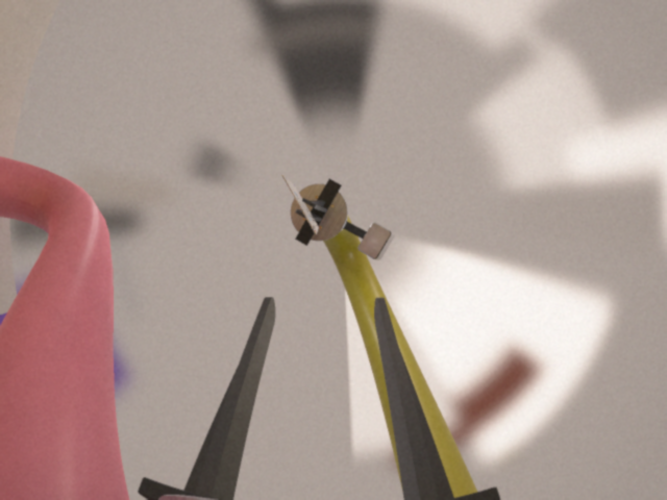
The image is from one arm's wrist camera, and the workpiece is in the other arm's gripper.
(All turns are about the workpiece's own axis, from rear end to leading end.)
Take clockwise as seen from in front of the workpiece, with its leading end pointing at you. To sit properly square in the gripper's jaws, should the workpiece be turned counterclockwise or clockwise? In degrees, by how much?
Counterclockwise, 31°
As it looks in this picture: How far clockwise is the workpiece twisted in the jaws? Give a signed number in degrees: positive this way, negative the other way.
31
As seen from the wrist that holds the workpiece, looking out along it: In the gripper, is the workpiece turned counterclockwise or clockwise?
Counterclockwise
